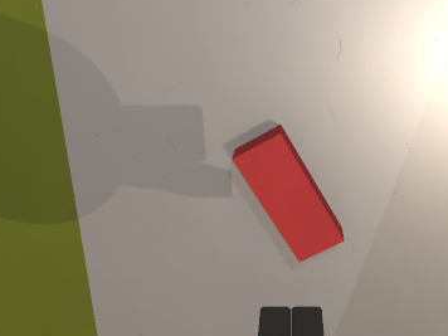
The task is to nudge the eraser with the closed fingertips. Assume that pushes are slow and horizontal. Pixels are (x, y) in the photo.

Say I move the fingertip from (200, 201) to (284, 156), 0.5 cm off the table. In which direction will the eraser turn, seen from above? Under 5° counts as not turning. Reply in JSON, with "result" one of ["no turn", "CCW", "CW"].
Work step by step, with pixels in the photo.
In the photo, it goes mostly right.
The center of mass is at (290, 195).
The push's line passes above the center of mass.
Pushing right, above the center of mass, turns it clockwise.
Answer: {"result": "CW"}
